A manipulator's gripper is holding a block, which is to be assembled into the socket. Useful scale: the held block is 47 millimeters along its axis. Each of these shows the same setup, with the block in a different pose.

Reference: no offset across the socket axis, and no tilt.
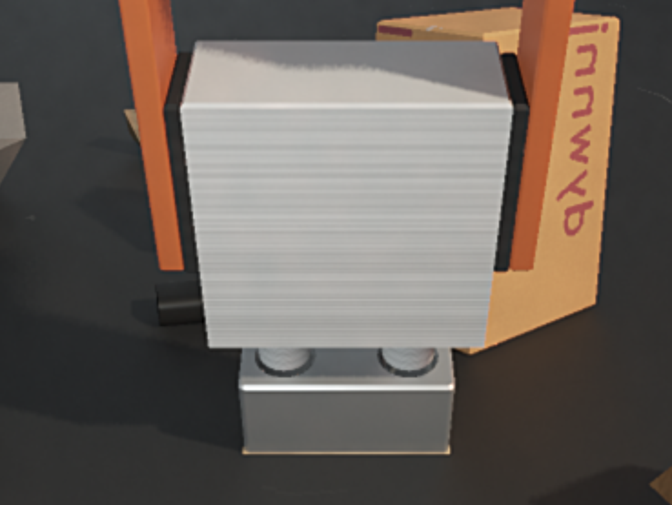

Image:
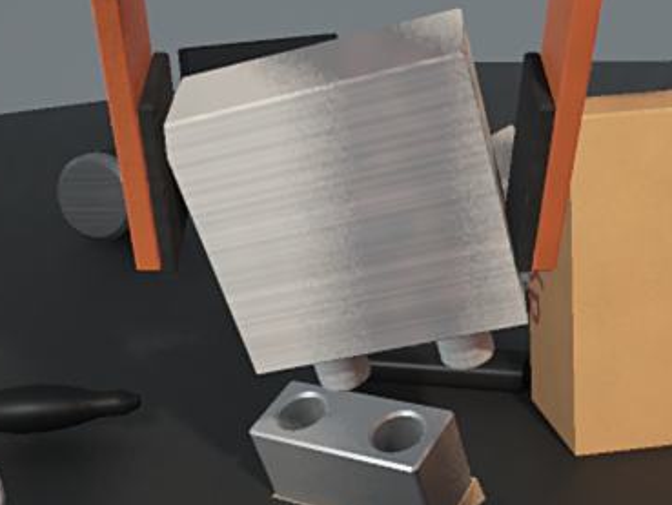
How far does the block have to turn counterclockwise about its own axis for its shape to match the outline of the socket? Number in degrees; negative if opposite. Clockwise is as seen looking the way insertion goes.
-28
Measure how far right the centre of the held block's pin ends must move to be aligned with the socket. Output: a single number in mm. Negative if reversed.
-10.9
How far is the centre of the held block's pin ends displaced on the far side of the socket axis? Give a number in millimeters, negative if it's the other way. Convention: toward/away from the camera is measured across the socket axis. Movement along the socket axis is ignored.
-5.3
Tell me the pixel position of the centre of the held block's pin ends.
(406, 366)
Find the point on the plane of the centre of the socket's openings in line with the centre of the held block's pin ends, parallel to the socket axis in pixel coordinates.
(423, 419)

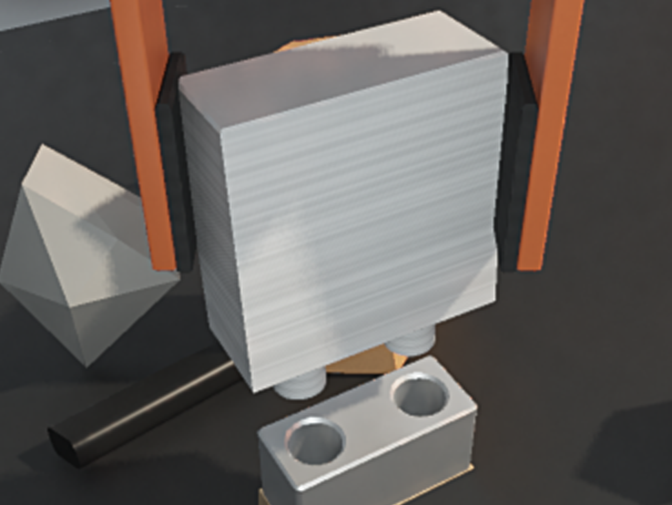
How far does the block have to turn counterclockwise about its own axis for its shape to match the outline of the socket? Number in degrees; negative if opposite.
2
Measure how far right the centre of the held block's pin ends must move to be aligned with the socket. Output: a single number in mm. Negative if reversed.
2.0
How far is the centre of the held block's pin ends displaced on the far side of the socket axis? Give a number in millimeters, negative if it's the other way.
3.5
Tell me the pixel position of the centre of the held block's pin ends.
(355, 362)
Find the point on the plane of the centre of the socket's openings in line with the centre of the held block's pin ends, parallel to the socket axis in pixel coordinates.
(355, 399)

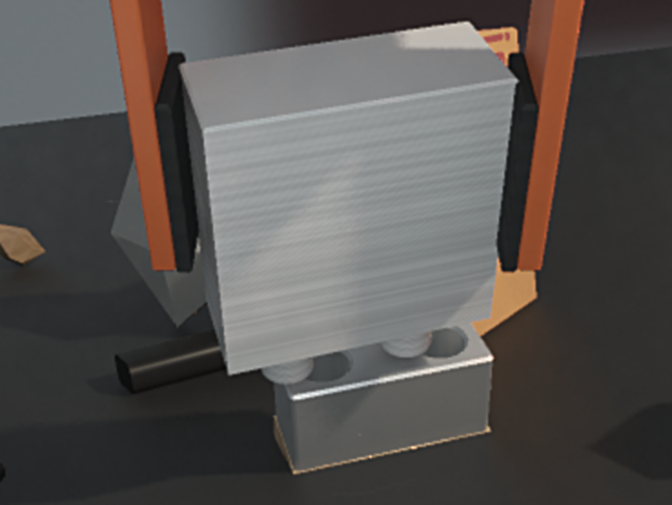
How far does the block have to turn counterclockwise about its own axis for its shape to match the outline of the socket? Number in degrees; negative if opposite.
-1
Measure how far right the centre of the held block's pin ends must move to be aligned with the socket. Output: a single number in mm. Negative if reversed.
5.1
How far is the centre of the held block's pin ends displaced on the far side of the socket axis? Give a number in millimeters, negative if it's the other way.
-1.7
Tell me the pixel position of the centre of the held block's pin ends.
(346, 354)
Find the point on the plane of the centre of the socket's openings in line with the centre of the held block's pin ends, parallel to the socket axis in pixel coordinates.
(346, 358)

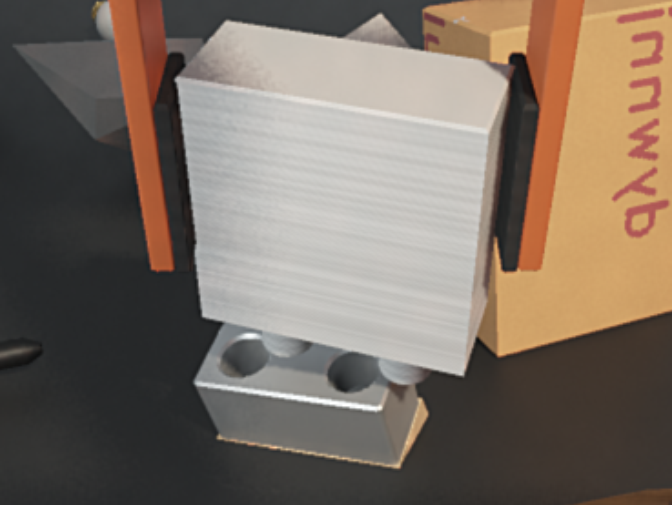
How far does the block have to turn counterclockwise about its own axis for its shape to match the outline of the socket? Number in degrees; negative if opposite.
-1
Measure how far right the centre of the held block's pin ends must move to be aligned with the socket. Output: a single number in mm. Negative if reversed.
-7.3
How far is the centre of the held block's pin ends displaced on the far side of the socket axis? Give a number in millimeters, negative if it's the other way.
-4.7
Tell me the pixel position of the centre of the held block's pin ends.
(346, 354)
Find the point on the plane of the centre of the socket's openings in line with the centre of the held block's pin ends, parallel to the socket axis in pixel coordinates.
(350, 368)

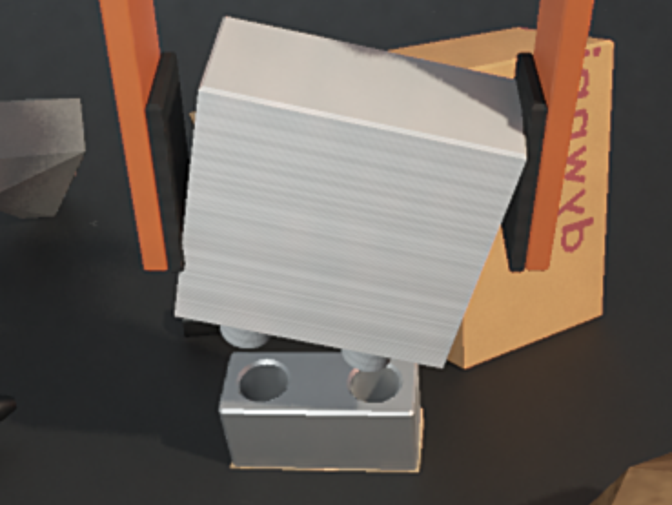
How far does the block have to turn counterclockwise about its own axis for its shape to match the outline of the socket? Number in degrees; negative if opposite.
0
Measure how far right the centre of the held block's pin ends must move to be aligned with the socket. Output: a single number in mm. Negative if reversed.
1.0
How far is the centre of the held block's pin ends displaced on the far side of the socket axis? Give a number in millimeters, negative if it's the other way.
-4.2
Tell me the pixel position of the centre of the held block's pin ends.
(305, 342)
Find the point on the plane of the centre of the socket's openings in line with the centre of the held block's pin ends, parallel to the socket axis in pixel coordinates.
(315, 401)

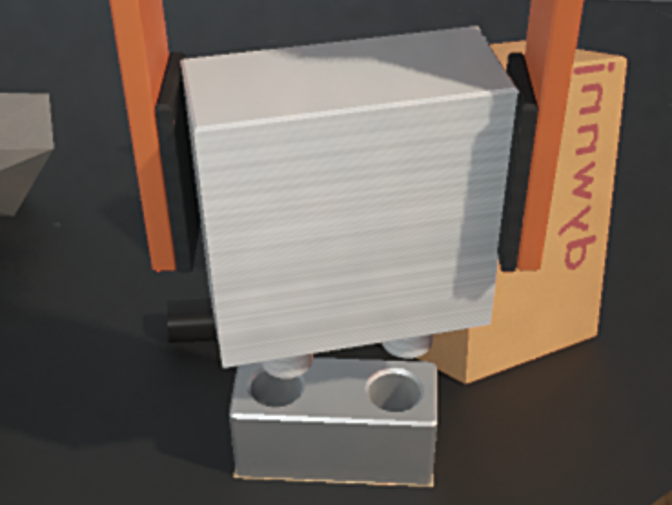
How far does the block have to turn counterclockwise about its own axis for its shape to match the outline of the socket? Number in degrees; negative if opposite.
-16
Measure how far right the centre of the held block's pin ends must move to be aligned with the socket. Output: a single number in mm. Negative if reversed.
-1.9
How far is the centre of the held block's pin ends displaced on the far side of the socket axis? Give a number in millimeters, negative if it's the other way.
0.1
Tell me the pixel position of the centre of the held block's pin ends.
(347, 351)
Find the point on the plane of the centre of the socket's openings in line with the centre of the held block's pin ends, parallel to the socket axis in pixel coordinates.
(347, 387)

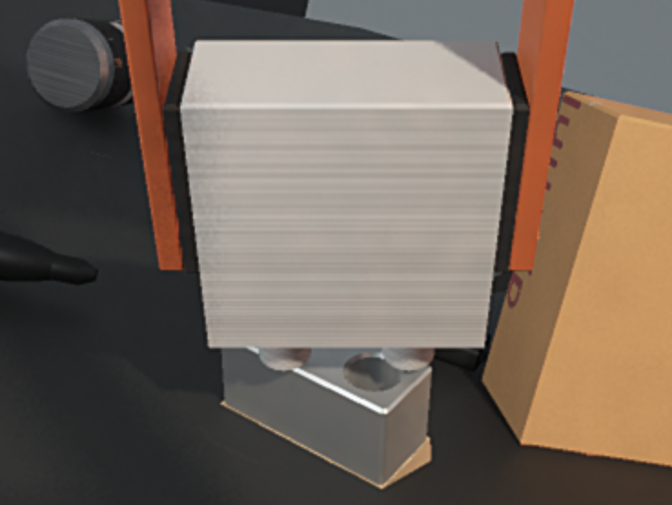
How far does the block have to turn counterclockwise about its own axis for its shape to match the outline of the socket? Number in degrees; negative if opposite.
-36
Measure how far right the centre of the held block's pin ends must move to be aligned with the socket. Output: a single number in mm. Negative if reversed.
-3.4
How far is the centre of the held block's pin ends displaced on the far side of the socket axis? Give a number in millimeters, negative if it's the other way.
-3.2
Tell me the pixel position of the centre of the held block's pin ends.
(346, 354)
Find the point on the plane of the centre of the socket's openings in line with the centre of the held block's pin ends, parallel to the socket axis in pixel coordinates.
(346, 362)
